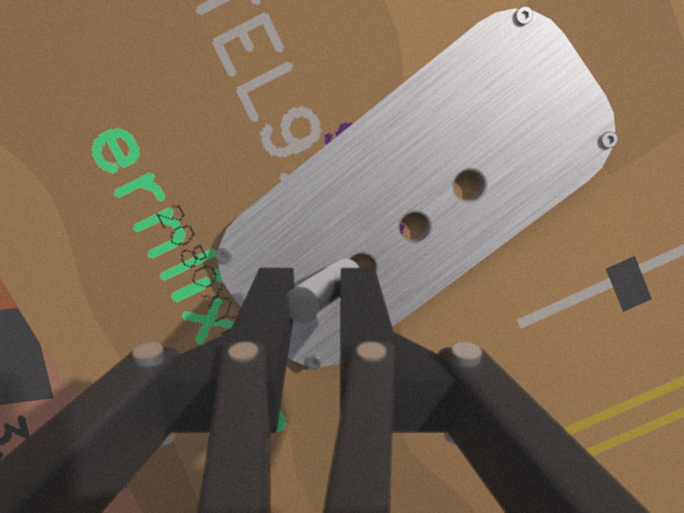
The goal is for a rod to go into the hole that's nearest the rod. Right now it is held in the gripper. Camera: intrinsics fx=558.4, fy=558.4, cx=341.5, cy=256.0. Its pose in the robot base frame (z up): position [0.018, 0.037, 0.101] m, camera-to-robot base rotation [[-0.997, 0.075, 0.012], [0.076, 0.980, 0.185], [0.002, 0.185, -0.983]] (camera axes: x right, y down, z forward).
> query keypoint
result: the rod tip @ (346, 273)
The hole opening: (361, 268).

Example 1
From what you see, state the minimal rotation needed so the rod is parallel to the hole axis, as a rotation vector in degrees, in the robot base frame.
[-1, -18, 0]

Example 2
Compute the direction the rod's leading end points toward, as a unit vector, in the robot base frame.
[-0.30, 0.02, -0.95]

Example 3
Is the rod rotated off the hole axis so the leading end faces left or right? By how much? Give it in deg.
right, 18°

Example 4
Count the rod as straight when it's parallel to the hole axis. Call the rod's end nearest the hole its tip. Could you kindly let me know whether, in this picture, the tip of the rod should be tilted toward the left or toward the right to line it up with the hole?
The tip should be tilted toward the left.

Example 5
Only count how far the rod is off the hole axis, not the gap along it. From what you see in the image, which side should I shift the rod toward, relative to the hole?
The right

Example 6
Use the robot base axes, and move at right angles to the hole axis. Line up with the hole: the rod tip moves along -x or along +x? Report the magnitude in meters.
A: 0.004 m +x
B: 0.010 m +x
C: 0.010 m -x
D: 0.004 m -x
D

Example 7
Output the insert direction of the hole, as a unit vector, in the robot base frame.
[0.00, 0.00, -1.00]

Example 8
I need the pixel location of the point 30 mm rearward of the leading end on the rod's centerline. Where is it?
(301, 304)

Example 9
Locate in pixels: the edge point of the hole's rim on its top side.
(361, 253)

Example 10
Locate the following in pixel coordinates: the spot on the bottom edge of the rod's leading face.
(346, 288)

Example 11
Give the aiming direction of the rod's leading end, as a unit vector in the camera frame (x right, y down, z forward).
[0.30, -0.18, 0.94]

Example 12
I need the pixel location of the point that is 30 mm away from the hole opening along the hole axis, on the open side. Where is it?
(367, 298)

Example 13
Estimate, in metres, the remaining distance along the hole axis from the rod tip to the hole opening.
Unclear from nearly end-on: probably 0.000 to 0.011 m. A look from the side would settle it.

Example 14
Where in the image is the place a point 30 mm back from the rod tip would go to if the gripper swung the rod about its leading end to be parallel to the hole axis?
(347, 306)

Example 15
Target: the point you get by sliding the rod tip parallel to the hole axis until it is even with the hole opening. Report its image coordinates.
(346, 267)
